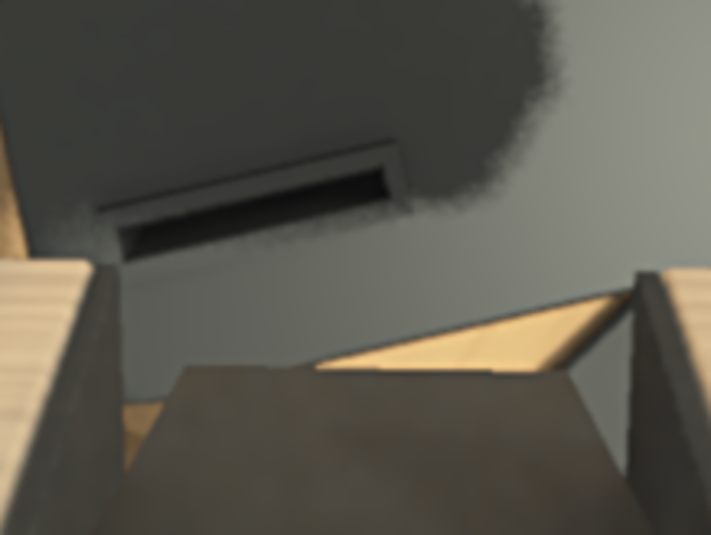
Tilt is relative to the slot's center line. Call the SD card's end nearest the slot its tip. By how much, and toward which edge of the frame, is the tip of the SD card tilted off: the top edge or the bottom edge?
7.2° toward the bottom edge
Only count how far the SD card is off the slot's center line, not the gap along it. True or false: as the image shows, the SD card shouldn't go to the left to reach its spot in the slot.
False
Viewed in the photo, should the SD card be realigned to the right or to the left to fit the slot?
Left
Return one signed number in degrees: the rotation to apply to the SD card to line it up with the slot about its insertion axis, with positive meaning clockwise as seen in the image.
-13.6
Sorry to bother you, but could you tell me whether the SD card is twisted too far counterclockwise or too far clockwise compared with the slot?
Clockwise
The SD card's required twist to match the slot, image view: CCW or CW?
CCW
